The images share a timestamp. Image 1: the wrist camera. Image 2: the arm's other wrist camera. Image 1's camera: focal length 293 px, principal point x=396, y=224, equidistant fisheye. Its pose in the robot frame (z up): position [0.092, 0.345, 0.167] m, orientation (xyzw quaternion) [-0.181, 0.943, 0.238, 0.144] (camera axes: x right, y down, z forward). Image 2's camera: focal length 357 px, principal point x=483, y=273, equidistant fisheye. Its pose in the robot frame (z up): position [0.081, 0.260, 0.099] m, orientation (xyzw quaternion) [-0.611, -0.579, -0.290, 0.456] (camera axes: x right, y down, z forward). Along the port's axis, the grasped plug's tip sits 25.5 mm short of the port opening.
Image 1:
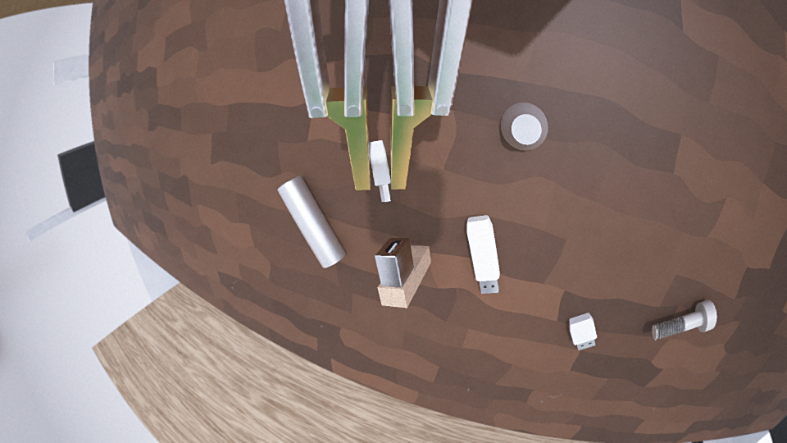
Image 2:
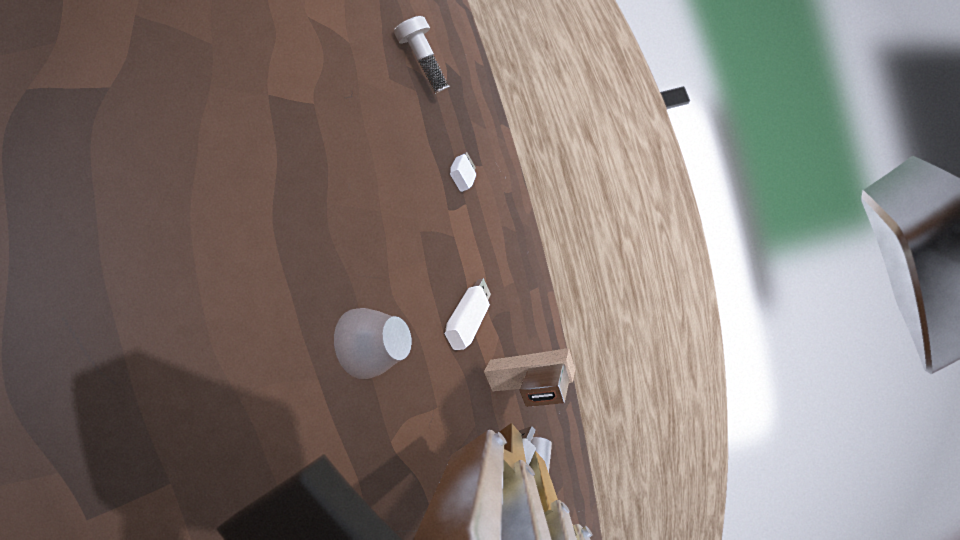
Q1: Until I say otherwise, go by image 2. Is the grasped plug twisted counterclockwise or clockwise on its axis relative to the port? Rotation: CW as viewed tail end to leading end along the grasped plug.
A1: counterclockwise
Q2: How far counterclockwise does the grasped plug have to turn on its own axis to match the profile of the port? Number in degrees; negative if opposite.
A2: -24
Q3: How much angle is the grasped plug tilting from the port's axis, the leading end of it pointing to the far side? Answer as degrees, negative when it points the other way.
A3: -6
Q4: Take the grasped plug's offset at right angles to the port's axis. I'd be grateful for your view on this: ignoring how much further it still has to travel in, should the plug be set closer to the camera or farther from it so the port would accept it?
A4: closer
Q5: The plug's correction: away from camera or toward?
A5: Toward the camera.
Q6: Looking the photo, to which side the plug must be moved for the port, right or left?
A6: Right
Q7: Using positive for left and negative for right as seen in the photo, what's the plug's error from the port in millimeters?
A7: +2.9 mm
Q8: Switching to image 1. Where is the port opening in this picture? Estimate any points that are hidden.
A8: x=392, y=246
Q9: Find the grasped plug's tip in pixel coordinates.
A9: x=386, y=200
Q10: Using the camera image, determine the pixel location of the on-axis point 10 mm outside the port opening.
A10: x=389, y=229
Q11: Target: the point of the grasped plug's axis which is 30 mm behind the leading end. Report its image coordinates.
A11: x=376, y=143
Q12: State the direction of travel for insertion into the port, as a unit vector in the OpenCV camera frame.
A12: [0.17, 0.92, 0.36]
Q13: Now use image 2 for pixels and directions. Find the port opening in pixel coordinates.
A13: x=541, y=396
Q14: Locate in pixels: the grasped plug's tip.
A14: x=524, y=432
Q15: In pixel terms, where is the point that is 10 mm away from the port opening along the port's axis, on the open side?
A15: x=537, y=409
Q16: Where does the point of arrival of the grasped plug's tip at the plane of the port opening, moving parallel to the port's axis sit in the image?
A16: x=535, y=397
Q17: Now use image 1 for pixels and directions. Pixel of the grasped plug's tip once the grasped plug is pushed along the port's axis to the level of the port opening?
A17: x=394, y=243
